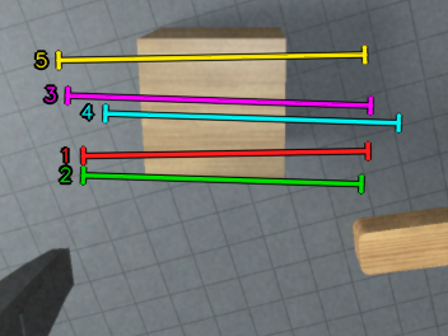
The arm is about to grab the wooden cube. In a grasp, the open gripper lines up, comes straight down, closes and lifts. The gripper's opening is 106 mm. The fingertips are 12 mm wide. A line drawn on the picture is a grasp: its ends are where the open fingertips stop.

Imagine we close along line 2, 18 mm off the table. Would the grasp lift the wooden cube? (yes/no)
no
